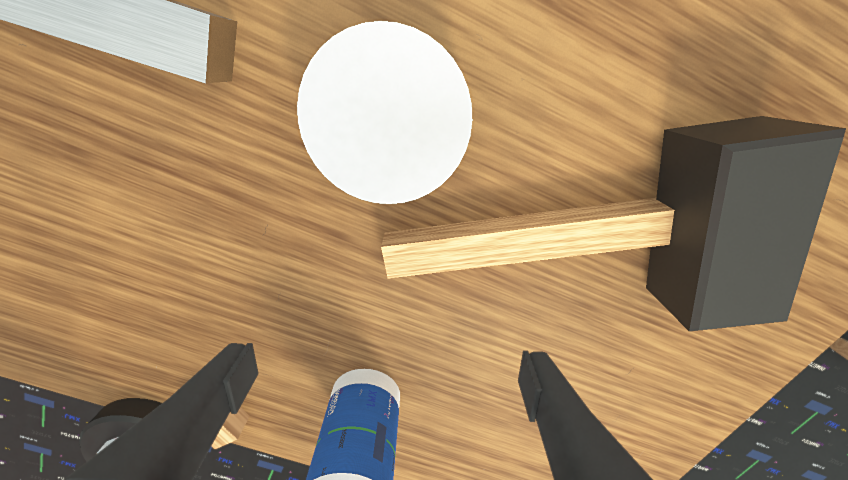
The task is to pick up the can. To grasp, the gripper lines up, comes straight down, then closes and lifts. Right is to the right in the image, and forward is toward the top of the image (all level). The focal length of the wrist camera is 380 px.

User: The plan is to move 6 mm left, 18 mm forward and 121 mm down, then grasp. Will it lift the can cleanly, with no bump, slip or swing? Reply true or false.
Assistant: false

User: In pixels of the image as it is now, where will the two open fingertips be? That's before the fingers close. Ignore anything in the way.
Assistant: (327, 184) and (465, 188)

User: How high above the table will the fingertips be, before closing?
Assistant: 19 mm

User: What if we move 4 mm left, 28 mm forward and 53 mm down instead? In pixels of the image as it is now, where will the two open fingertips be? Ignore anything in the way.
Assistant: (287, 207) and (486, 213)

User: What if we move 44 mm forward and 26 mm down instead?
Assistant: (264, 187) and (516, 194)

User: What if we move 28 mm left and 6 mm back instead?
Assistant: (166, 373) and (424, 380)

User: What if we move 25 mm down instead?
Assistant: (284, 309) and (504, 315)

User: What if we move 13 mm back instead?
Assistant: (263, 391) and (515, 397)

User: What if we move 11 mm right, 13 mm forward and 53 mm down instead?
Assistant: (330, 243) and (522, 248)

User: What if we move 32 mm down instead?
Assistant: (291, 297) and (500, 303)

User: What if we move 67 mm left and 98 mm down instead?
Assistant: (205, 228) and (352, 233)
